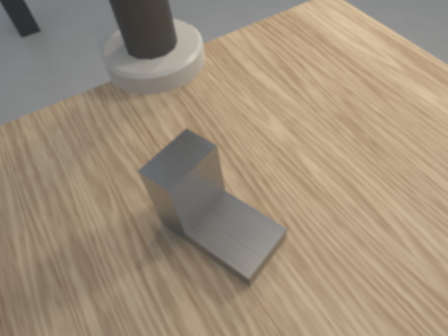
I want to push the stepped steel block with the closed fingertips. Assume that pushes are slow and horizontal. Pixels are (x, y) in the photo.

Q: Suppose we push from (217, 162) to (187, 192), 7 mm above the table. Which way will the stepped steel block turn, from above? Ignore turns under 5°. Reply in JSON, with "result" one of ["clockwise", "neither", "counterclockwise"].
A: {"result": "counterclockwise"}
